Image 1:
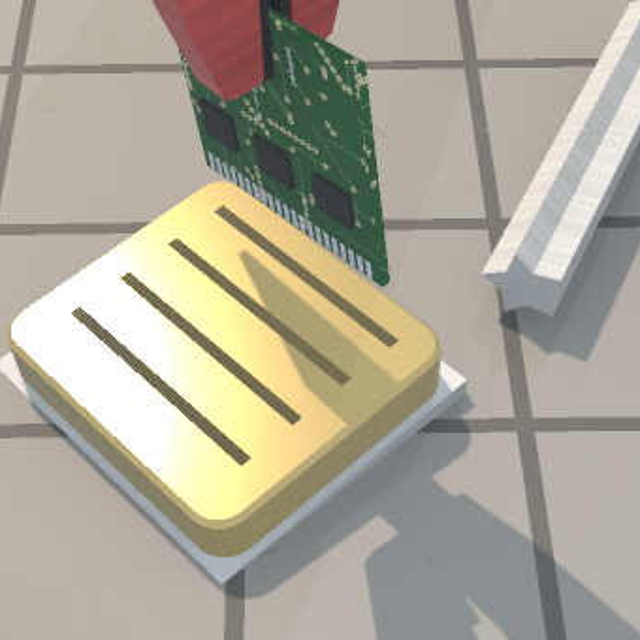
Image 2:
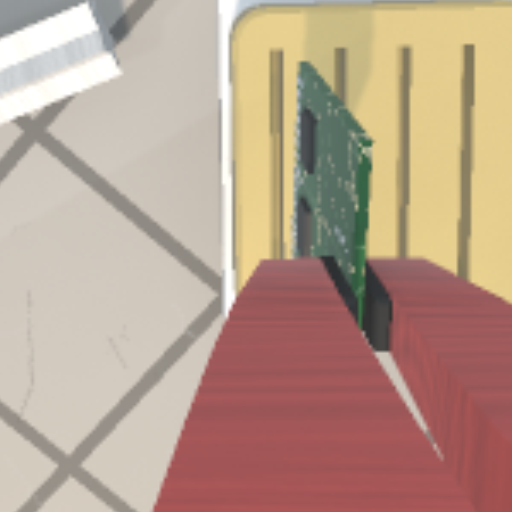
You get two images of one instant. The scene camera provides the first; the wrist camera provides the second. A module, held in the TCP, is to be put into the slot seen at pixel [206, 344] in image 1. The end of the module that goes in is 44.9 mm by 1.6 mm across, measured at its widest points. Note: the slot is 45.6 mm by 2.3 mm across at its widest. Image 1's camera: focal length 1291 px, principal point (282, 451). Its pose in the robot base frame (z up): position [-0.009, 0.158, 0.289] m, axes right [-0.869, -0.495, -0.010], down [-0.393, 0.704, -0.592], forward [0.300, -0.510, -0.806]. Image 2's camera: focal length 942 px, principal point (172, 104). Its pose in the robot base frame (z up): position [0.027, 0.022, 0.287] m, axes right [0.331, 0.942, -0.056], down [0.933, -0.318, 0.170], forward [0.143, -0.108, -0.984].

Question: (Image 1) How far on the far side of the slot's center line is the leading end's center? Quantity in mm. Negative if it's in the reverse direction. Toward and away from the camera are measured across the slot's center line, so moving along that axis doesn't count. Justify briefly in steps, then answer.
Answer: Image 1: leading end at (293, 221), slot at (206, 344)
Image 2: leading end at (298, 194), slot at (402, 172)
Let g be the gap along the axis, d the offset away from image 1's camera, and s the offset to the right in image 1
s ≈ 17.2 mm
In image 1 it looks 17.8 mm out along the axis: 0.63 g + 0.78 d - 0.05 s = 17.8
In image 2 it looks 14.3 mm across the axis (down is positive): 0.99 d + 0.14 s = 14.3
Solving: g = 14.7 mm, d = 12.0 mm
Answer: 12.0
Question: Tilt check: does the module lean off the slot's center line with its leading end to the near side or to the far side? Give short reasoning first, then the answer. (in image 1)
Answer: Leading end at (293, 221)
20 mm back along its center line: (276, 126)
If it were straight, that would be at (286, 130)
The difference has a component of 5.9 px to the far side
At about 4.49 px/mm, that's 5.9 / 4.49 = 1.3 mm
Its tail end leans asin(1.3 / 20) = 4° that way, so its leading end points to the near side
Answer: near side
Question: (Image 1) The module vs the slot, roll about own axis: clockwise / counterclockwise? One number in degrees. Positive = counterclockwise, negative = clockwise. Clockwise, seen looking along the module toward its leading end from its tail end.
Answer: -1
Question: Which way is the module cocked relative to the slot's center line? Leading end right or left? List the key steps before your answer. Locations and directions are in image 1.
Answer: Leading end at (293, 221)
20 mm back along its center line: (276, 126)
If it were straight, that would be at (286, 130)
The difference has a component of 9.8 px left
At about 6.46 px/mm, that's 9.8 / 6.46 = 1.5 mm
Its tail end leans asin(1.5 / 20) = 4° that way, so its leading end points right
Answer: right
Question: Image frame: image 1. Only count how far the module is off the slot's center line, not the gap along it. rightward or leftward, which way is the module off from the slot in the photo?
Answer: rightward
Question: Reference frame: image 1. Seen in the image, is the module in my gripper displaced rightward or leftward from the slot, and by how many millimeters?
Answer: Rightward, 17.2 mm
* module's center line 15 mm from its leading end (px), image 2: (314, 230)
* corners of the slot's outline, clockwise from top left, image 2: (398, 46), (411, 45), (407, 293), (395, 293)
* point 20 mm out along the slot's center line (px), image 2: (435, 202)
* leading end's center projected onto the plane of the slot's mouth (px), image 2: (285, 172)
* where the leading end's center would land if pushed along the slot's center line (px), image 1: (298, 279)
